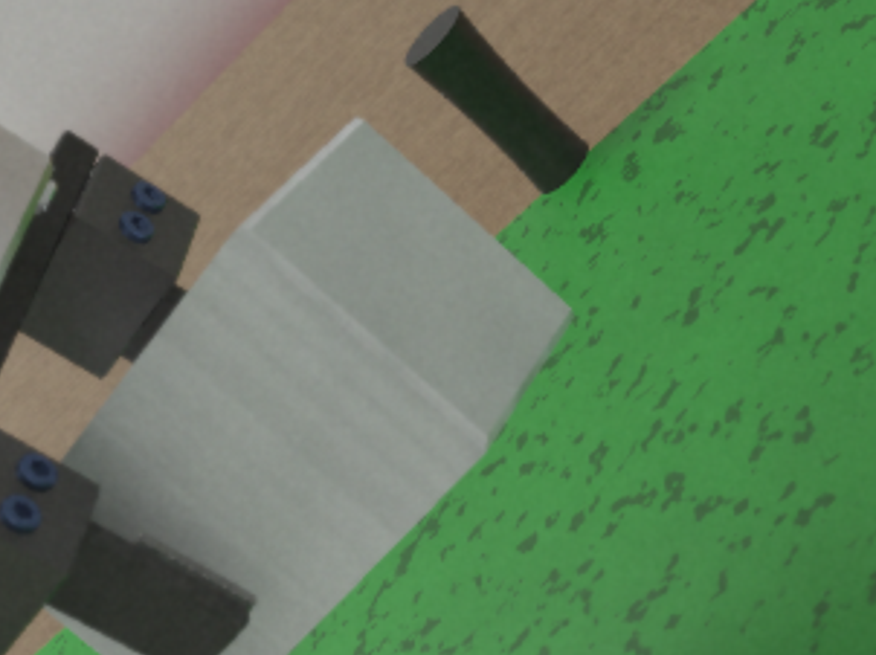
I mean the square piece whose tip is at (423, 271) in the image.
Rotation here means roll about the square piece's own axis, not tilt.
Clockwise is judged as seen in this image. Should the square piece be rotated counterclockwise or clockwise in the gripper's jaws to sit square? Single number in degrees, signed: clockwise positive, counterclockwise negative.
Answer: -16
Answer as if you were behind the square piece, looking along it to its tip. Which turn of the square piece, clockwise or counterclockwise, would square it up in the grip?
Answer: clockwise
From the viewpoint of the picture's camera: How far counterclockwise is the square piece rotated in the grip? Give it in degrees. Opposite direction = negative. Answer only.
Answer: -16
